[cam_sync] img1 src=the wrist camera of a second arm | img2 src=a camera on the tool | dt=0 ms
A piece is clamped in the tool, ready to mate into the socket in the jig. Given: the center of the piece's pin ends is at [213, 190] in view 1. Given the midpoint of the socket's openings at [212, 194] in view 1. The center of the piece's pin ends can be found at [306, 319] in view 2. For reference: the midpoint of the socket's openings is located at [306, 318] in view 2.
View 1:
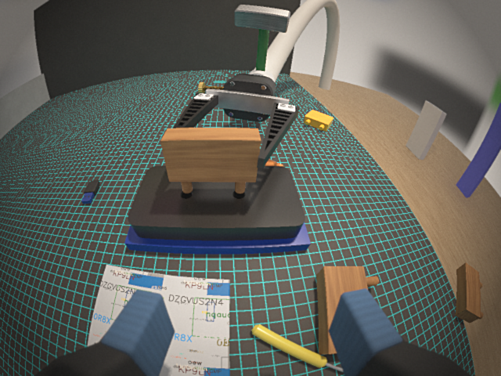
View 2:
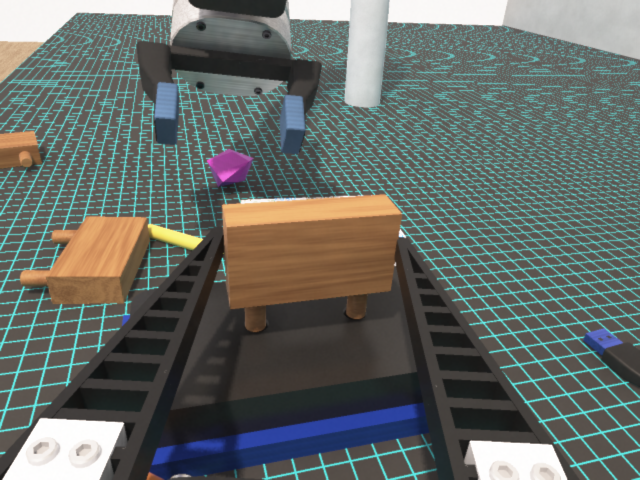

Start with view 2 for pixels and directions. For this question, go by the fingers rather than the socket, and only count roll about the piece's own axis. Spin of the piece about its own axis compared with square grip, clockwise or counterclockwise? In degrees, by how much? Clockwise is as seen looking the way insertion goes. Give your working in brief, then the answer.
Across its bottom, its midline runs from [245, 327] to [364, 312]
Square in the fingers, that would run from [245, 316] to [367, 323]
So it's rolled about 16° counterclockwise
Answer: counterclockwise, 16°
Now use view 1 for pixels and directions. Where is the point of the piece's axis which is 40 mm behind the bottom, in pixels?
[211, 145]
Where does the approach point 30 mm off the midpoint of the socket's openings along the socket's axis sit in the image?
[210, 162]
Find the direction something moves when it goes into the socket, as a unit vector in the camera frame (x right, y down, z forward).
[-0.08, 0.72, 0.69]
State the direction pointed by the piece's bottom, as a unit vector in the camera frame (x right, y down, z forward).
[-0.08, 0.72, 0.69]
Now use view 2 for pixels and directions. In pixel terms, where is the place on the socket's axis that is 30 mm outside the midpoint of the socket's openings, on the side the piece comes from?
[310, 254]
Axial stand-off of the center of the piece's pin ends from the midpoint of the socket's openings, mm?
1.5 mm
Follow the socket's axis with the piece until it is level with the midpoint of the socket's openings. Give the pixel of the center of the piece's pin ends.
[306, 323]
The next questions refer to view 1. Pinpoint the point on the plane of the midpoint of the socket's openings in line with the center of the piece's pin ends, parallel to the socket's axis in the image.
[213, 191]
